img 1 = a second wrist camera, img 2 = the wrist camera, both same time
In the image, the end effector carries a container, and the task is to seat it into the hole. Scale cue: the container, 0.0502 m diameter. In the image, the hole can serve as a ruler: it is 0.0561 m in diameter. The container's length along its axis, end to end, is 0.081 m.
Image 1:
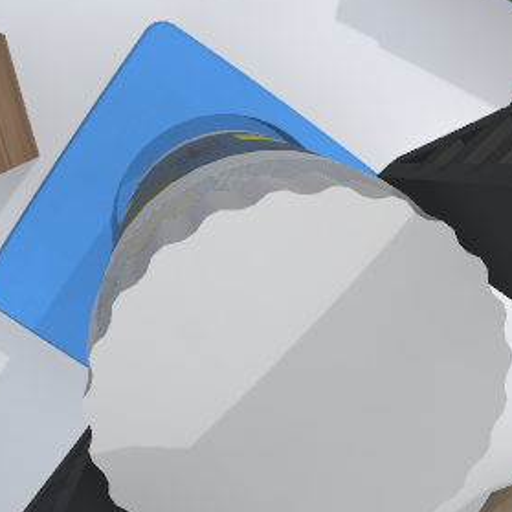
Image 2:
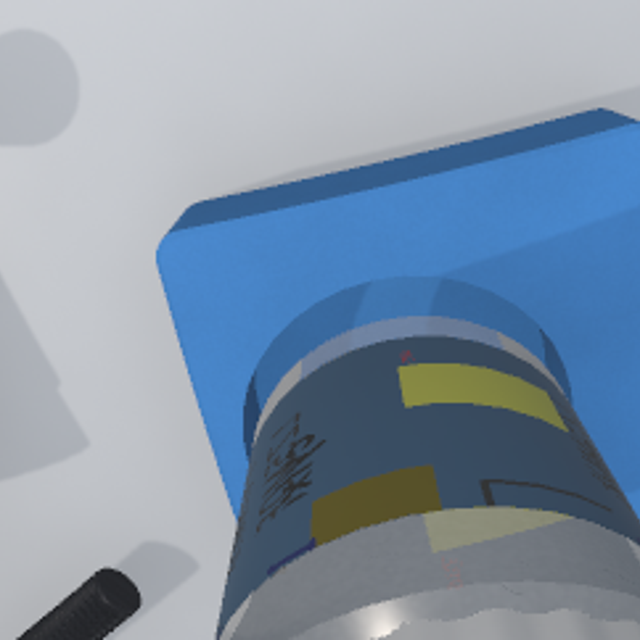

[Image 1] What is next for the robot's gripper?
It's lined up and straight, so push it straight in.
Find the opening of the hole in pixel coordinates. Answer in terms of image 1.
(224, 227)
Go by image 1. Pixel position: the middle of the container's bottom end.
(231, 239)
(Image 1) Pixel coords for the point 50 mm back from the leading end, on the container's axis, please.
(266, 313)
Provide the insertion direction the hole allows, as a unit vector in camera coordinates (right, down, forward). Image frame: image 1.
[-0.02, -0.19, 0.98]
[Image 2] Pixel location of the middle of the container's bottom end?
(414, 456)
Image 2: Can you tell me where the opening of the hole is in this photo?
(409, 429)
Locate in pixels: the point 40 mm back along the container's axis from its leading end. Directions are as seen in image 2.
(441, 611)
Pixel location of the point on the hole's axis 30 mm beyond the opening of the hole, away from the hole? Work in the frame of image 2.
(424, 524)
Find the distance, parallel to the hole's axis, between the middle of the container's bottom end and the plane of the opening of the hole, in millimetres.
10.9 mm
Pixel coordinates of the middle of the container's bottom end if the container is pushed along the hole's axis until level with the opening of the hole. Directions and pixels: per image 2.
(409, 426)
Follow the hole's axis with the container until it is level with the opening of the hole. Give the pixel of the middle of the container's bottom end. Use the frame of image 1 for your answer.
(226, 229)
